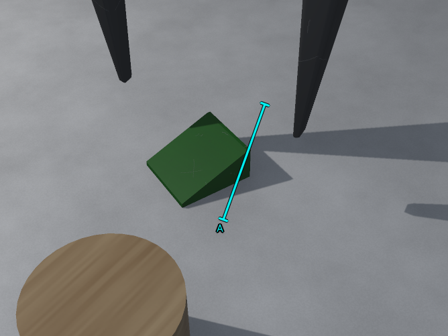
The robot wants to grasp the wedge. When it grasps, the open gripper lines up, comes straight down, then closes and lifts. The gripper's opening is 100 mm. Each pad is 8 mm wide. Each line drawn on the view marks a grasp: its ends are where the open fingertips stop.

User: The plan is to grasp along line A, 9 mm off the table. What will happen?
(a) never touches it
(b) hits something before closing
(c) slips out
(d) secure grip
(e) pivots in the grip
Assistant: c
